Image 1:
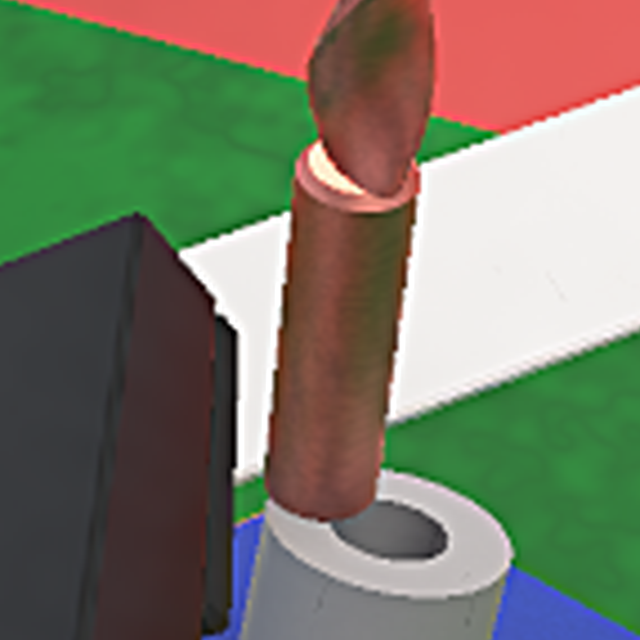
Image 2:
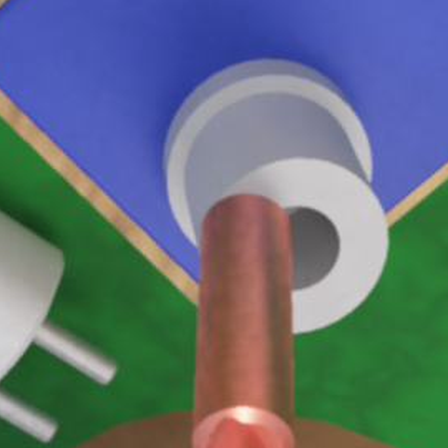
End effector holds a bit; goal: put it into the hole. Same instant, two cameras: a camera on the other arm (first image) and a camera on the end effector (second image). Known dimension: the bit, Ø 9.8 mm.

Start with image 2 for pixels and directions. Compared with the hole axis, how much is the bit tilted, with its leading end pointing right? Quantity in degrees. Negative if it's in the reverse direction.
11
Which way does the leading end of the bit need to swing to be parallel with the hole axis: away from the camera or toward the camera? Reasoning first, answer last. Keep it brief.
Leading end at (246, 224)
30 mm back along its center line: (243, 420)
If it were straight, that would be at (286, 361)
The difference has a component of 48.8 px away from the camera
At about 9.0 px/mm, that's 48.8 / 9.0 = 5.4 mm
Its rear end leans asin(5.4 / 30) = 10° that way, so its leading end points toward the camera
=> Away
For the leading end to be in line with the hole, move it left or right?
Right
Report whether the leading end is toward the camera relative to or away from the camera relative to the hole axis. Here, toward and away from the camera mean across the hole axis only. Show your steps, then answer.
Image 2: leading end at (246, 224), hole at (294, 249)
Image 1: leading end at (319, 489), hole at (389, 529)
Let g be the gap along the axis, d the offset away from image 2's camera, and s the offset to the right in image 2
s ≈ -4.2 mm
In image 2 it looks -4.3 mm out along the axis: 0.46 g + 0.89 d + 0.02 s = -4.3
In image 1 it looks 2.0 mm out along the axis: 0.88 g - 0.39 d + 0.27 s = 2.0
Solving: g = 1.2 mm, d = -5.4 mm
=> Toward
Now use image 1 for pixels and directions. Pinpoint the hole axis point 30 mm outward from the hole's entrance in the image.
(463, 202)
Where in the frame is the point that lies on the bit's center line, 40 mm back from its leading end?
(367, 98)
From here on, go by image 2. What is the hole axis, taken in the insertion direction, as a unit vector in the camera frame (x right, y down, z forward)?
[-0.12, -0.61, 0.79]
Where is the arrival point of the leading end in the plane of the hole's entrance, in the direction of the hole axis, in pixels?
(245, 220)
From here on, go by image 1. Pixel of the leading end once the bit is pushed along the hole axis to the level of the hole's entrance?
(316, 501)
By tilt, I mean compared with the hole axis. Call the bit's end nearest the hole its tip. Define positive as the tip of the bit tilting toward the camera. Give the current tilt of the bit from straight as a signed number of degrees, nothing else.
-15
